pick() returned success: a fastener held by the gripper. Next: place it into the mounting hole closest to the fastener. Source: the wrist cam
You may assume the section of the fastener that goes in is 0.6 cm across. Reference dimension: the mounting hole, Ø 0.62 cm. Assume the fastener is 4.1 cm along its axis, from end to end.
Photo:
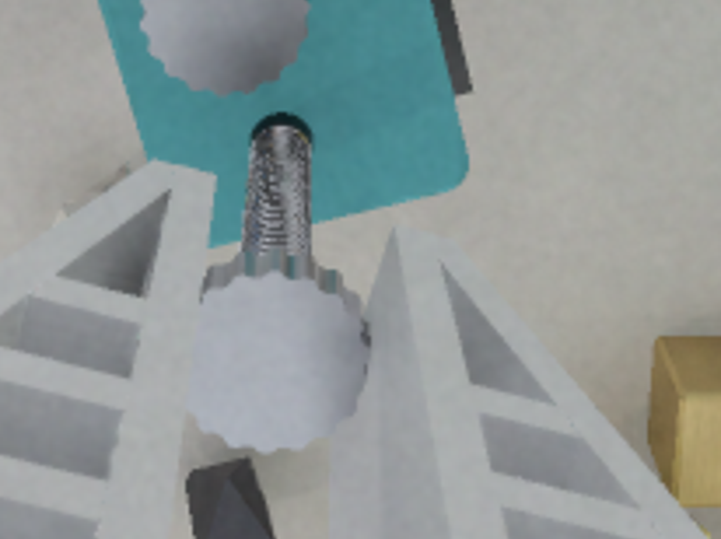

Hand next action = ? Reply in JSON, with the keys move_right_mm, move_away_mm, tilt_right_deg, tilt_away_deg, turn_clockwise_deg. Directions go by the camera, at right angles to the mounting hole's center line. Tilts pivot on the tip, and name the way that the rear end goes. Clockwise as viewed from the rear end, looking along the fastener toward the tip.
{"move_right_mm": 0.0, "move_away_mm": 0.0, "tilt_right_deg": 0, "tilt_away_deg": 0, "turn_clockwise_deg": 0}
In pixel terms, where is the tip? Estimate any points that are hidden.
[281, 152]
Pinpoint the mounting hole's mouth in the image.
[281, 142]
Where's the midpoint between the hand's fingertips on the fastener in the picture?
[275, 295]
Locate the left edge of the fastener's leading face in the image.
[251, 151]
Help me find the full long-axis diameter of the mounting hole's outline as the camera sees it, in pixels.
64
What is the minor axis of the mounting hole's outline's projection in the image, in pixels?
60
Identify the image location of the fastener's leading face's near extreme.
[282, 124]
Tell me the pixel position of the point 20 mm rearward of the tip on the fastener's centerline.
[276, 239]
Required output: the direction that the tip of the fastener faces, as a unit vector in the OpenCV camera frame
[-0.02, -0.31, 0.95]
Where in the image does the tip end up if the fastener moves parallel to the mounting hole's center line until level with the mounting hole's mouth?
[281, 142]
